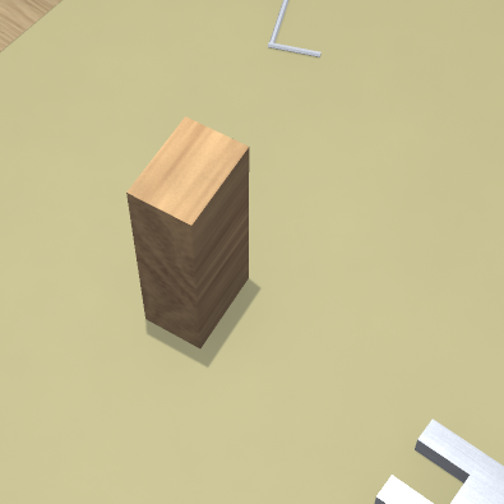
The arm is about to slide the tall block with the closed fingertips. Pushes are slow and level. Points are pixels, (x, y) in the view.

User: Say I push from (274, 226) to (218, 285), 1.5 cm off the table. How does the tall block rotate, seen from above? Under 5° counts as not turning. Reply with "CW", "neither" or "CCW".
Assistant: CW
